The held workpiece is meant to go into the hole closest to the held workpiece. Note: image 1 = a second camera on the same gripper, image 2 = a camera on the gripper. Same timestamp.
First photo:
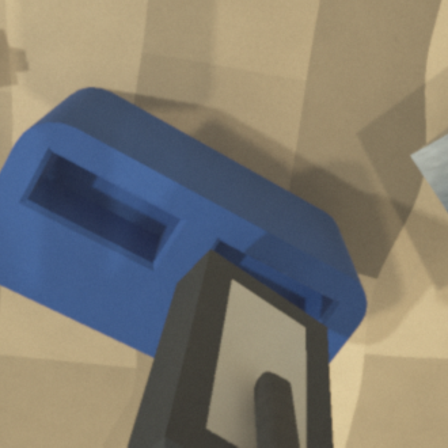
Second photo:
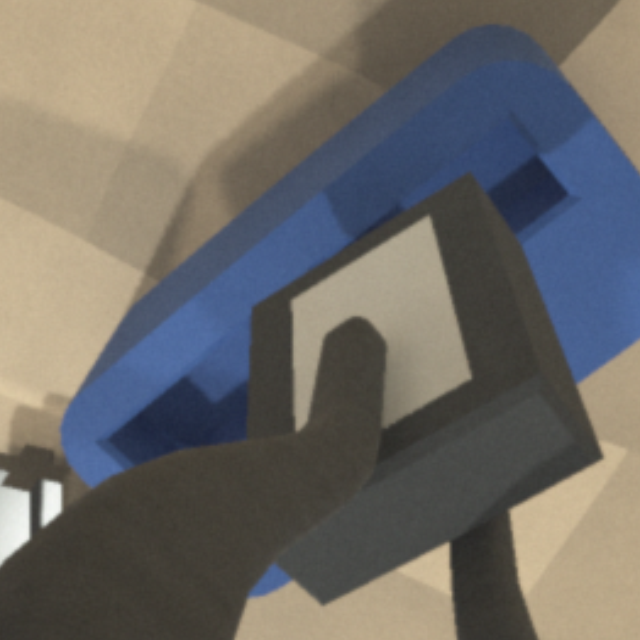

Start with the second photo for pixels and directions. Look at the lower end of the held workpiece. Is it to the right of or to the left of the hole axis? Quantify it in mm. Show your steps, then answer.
Leading end at [385, 272], hole at [443, 233]
Gap along the axis ≈ 11.4 mm
Pushed straight in, it lands at [388, 239]
Its miss has a component of 55.0 px to the left
Scale that way ≈ 7.95 px/mm
Offset = 55.0 / 7.95 = 6.9 mm
Answer: Left, 6.9 mm

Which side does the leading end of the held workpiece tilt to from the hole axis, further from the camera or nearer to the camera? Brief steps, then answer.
If it were straight, the held workpiece would be seen about 21° from end-on
It's seen about 31° from end-on
Its tail end leans 31 - 21 = 10° further from the camera, so its leading end points nearer to the camera
Answer: Nearer

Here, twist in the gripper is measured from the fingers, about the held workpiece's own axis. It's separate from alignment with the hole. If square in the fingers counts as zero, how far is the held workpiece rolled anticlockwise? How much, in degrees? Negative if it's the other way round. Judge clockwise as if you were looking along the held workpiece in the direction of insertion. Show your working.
Across its leading end, its midline runs from [287, 331] to [488, 209]
Square in the fingers, that would run from [292, 336] to [483, 204]
So it's rolled about 4° clockwise
Answer: -4

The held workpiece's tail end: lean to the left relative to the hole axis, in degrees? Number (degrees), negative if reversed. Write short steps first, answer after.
Leading end at [385, 272]
30 mm back along its center line: [412, 437]
If it were straight, that would be at [375, 392]
The difference has a component of 36.9 px to the right
At about 10.97 px/mm, that's 36.9 / 10.97 = 3.4 mm
Its tail end leans asin(3.4 / 30) = 7° that way, so its leading end points to the left
Answer: -7

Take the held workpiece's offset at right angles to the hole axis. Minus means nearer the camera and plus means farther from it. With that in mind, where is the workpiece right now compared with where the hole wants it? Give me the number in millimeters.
+0.8 mm

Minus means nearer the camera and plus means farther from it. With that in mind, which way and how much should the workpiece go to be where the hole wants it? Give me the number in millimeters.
-0.8 mm

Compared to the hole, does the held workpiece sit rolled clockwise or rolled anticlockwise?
Clockwise

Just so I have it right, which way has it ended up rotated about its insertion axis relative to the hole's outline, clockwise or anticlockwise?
Clockwise

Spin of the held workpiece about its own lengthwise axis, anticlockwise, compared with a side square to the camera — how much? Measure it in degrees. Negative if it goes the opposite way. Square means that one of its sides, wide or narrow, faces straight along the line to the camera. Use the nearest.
25
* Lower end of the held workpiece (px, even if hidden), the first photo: [252, 301]
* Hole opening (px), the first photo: [263, 294]
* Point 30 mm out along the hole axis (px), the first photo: [274, 397]
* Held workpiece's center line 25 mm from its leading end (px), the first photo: [239, 415]
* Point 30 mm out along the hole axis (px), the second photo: [449, 332]
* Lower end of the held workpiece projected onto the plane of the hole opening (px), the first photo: [250, 270]
